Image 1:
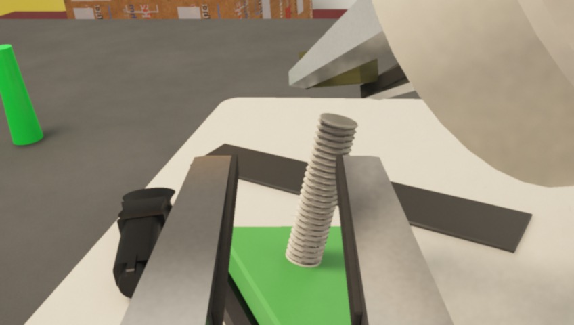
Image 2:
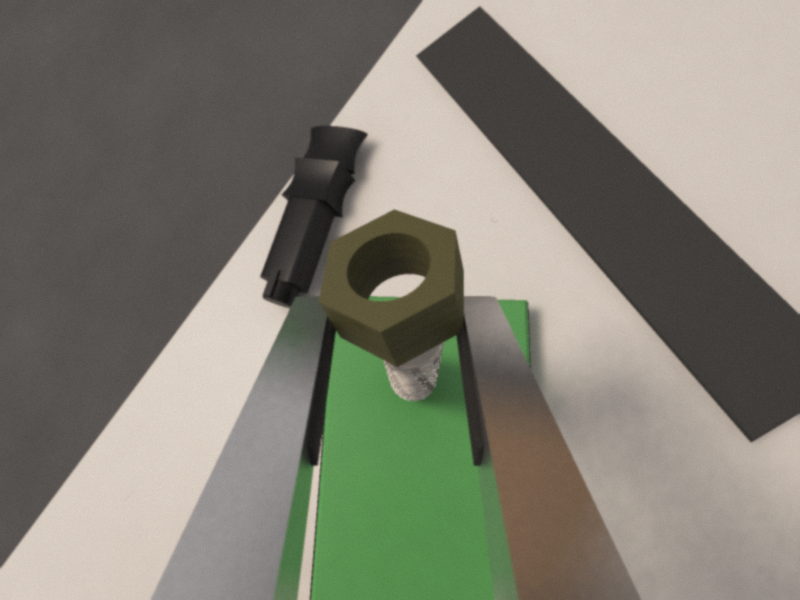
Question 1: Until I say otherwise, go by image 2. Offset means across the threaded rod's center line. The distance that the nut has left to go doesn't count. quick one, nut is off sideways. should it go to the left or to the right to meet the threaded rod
to the right
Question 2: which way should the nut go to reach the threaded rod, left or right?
right
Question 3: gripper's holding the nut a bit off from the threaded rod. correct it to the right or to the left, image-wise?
to the right
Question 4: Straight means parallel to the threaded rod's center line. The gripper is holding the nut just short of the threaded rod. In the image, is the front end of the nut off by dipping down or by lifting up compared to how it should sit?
down
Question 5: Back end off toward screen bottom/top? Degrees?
Toward screen top, 17°
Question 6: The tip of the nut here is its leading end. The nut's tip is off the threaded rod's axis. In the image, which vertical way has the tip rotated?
Down
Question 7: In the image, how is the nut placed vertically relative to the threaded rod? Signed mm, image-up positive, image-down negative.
+2.3 mm
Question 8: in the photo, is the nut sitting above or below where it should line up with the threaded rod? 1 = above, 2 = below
1
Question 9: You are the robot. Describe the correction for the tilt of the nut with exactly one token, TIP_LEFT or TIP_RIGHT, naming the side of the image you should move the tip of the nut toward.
TIP_LEFT
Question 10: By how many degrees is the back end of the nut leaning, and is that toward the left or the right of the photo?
11°, toward the left.
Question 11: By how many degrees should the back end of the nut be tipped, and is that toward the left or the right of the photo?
11°, toward the right.
